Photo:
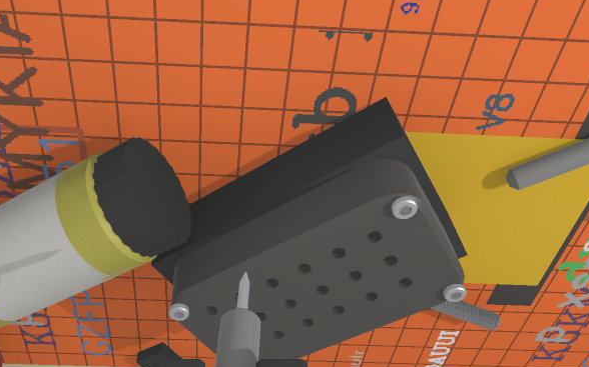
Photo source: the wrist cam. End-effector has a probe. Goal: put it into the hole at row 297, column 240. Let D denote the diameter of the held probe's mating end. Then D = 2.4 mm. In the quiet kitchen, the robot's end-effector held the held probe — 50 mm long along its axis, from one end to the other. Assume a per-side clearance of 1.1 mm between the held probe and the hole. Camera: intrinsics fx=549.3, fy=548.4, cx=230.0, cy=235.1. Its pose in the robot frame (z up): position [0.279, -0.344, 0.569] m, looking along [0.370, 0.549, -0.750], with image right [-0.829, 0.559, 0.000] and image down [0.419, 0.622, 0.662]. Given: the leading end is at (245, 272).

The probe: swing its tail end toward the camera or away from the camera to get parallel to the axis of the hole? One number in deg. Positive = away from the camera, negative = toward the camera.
0
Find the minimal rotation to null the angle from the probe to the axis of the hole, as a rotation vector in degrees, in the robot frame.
[-3, -5, 0]
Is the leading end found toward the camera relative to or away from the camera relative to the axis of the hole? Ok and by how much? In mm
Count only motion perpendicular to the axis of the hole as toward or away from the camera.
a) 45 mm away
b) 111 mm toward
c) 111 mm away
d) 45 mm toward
d
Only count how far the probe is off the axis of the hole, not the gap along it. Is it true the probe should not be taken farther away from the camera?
No
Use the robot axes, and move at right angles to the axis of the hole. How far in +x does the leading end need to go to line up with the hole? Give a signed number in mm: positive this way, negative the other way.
+25
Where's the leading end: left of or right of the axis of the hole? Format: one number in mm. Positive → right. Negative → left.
+1
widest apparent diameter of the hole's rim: 14 px
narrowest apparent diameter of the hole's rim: 9 px
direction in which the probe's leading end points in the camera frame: [0.09, -0.66, 0.74]
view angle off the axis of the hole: 48 degrees
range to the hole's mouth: 18.2 cm
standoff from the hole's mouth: 33 mm
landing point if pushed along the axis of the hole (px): (243, 187)
